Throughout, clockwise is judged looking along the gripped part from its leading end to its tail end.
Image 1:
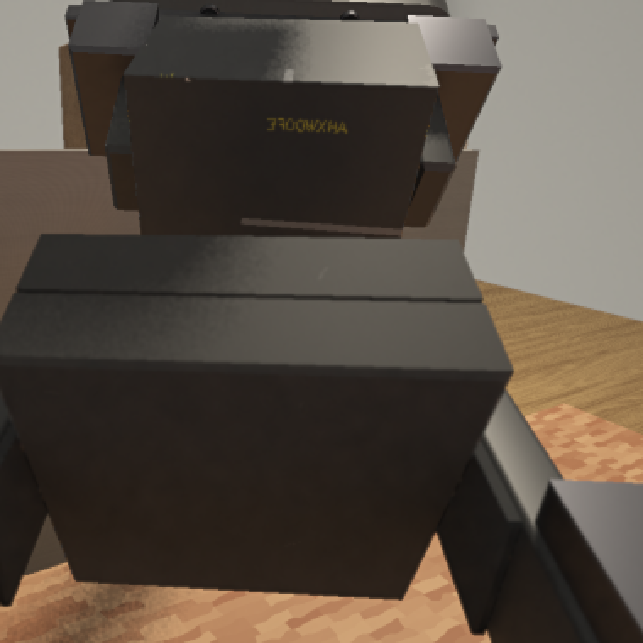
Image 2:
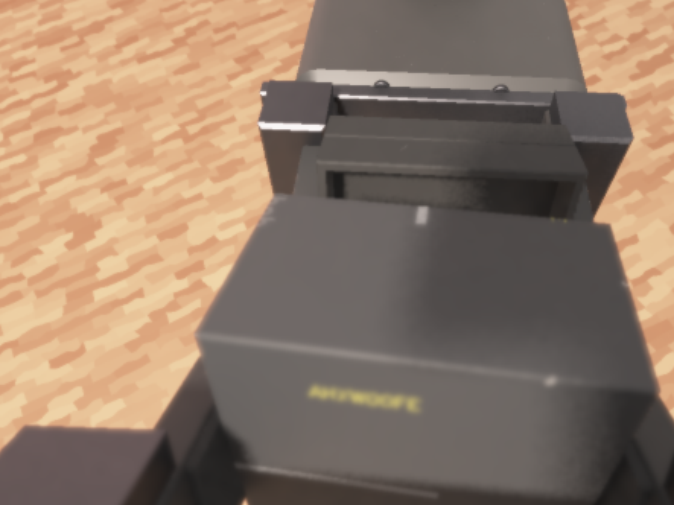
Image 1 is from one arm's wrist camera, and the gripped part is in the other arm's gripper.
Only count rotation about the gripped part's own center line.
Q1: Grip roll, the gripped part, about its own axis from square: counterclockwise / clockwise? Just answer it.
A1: Counterclockwise
